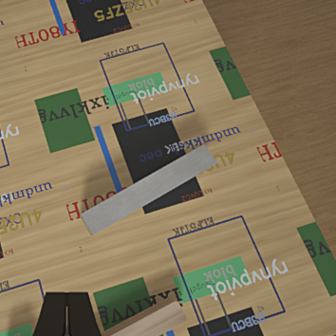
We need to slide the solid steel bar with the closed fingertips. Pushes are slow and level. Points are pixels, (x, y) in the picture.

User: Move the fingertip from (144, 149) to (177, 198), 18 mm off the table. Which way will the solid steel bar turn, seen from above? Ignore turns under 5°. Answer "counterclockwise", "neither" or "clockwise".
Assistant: clockwise
